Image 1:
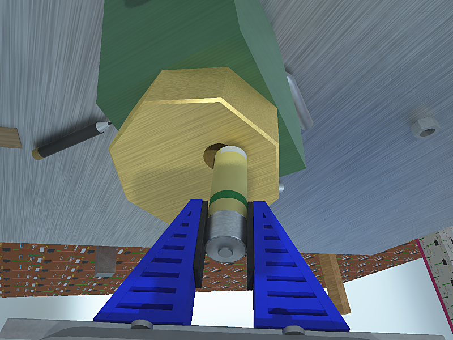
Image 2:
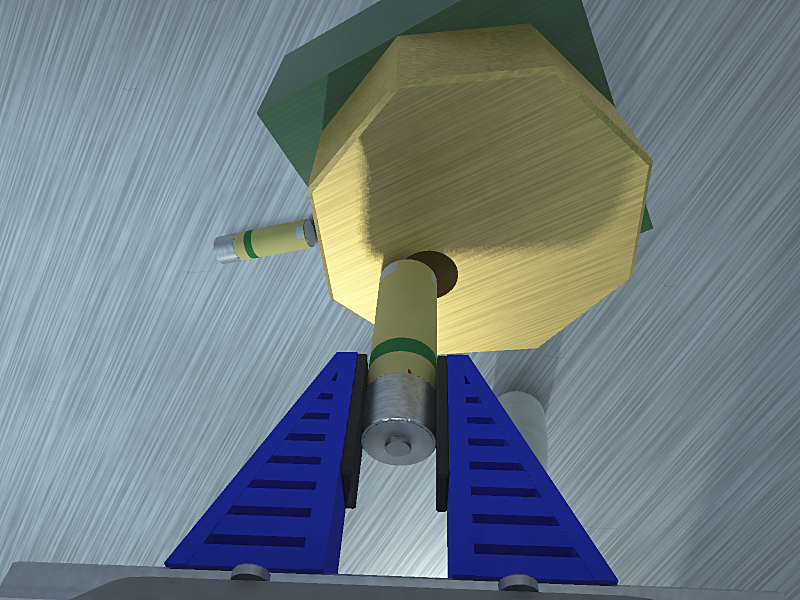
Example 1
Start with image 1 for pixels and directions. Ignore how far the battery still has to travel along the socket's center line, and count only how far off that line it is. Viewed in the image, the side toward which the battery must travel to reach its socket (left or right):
Left

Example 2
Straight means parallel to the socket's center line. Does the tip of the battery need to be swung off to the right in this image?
Yes.

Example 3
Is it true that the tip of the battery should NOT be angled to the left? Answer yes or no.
yes

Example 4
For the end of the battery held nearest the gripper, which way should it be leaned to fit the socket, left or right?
left

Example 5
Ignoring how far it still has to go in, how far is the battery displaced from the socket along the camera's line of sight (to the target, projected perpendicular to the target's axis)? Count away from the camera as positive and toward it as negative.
-1.4 mm
